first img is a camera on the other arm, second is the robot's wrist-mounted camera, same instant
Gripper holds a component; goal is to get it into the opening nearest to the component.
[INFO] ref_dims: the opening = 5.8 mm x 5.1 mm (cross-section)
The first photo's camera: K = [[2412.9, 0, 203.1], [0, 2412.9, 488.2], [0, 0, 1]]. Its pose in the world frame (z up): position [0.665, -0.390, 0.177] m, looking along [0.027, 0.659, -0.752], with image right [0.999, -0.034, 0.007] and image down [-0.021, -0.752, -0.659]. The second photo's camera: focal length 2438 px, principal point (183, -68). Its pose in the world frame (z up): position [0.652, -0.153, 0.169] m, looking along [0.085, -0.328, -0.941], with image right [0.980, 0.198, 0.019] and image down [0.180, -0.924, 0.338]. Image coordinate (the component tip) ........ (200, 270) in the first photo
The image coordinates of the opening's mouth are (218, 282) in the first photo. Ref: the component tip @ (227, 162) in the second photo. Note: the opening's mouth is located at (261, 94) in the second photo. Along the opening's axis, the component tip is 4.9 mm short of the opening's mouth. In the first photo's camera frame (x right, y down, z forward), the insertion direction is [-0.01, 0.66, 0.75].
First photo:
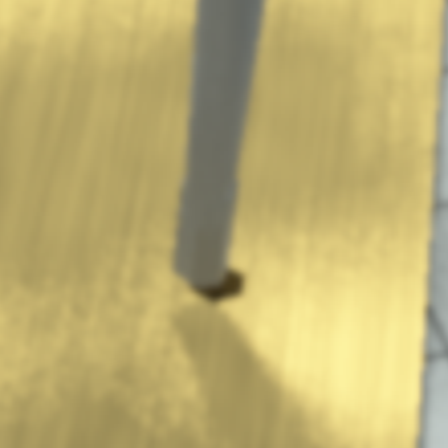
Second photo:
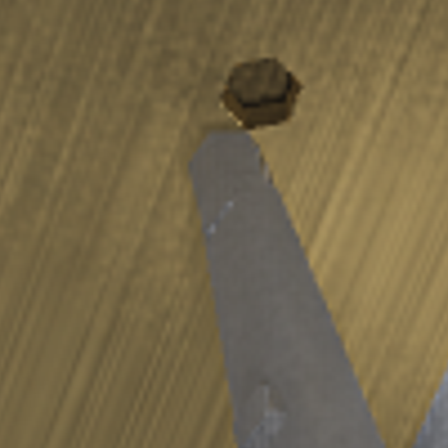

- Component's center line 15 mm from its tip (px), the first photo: (214, 148)
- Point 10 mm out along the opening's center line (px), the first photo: (219, 206)
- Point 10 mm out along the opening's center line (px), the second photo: (268, 155)
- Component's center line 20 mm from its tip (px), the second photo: (266, 301)
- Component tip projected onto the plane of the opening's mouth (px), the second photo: (224, 133)
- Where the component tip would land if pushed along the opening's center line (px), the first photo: (199, 306)

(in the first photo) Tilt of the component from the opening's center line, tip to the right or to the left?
Left

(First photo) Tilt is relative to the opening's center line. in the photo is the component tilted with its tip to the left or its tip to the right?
left

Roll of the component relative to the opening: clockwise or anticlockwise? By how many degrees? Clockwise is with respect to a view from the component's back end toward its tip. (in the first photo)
14° clockwise

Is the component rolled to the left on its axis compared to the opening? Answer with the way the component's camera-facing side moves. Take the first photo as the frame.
Yes

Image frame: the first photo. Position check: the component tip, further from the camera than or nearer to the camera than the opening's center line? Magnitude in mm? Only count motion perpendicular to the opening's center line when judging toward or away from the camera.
3 mm nearer

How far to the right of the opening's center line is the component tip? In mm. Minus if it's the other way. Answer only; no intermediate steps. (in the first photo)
-2

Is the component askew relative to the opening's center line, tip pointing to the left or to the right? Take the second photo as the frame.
Left

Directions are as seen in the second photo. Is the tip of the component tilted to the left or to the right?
The tip is tilted to the left.
